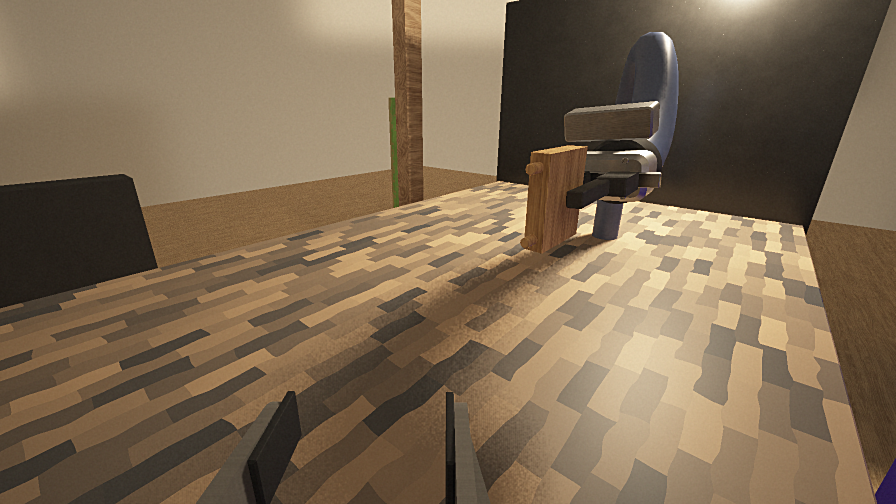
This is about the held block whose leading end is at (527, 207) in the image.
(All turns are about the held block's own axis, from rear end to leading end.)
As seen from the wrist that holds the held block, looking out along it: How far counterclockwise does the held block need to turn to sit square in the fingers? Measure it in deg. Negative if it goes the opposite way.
-5
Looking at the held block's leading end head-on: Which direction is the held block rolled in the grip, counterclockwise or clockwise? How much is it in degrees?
5° clockwise
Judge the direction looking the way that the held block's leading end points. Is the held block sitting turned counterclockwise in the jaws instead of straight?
Yes
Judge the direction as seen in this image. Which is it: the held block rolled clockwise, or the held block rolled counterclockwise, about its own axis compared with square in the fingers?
Clockwise
